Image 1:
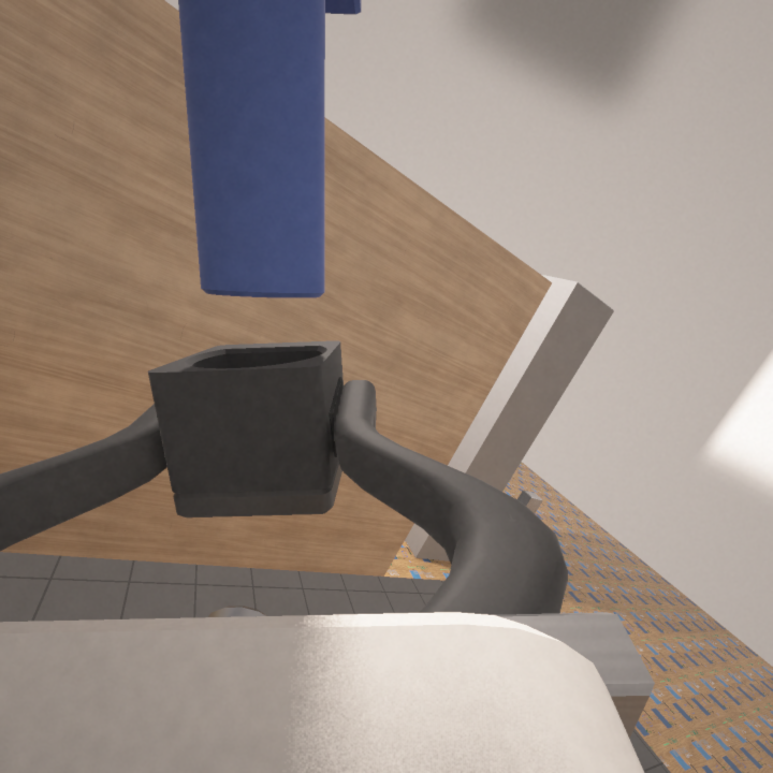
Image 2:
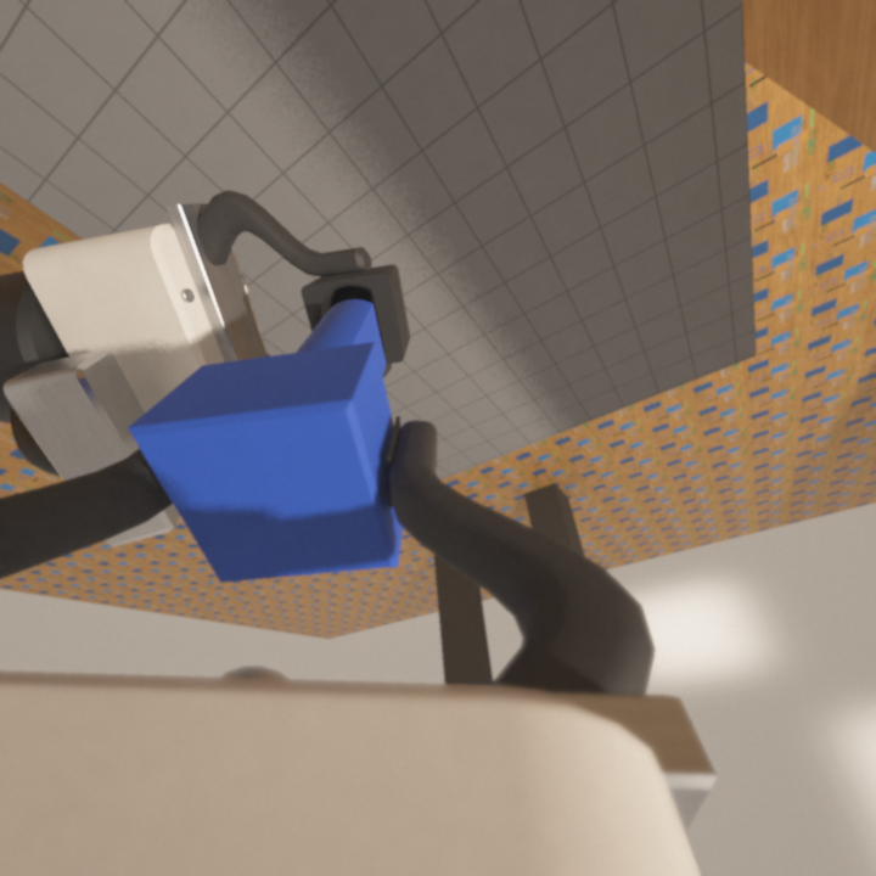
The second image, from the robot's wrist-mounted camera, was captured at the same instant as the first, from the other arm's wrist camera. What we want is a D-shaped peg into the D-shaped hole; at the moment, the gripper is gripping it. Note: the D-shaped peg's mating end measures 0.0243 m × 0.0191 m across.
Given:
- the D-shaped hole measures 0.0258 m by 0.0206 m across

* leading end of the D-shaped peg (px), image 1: (265, 294)
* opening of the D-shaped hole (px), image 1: (259, 353)
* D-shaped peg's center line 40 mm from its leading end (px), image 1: (257, 68)
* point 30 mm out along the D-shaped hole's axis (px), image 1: (239, 195)
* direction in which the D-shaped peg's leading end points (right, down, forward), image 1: [-0.04, 0.96, 0.26]
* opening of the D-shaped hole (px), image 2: (354, 325)
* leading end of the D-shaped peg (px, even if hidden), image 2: (359, 336)
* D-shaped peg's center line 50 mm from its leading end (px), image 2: (322, 410)
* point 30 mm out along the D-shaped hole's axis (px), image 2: (333, 349)
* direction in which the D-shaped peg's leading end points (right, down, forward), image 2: [0.01, -0.53, 0.85]
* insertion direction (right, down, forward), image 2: [0.03, -0.46, 0.89]
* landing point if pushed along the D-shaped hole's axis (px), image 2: (365, 328)
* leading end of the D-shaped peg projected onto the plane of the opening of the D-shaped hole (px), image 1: (272, 350)
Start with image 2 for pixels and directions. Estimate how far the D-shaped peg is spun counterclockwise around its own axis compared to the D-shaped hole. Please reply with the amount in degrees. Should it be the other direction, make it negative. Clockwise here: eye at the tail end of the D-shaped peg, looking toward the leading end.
0
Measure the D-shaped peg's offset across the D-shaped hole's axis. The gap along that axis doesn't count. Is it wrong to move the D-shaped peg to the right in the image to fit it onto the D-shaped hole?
Yes
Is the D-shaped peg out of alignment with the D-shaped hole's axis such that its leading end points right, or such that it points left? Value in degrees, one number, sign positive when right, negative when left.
-1
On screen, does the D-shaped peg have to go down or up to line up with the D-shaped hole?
Up
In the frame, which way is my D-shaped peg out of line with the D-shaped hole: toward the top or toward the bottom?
bottom
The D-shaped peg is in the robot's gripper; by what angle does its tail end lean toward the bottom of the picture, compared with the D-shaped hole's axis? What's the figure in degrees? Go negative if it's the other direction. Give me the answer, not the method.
5
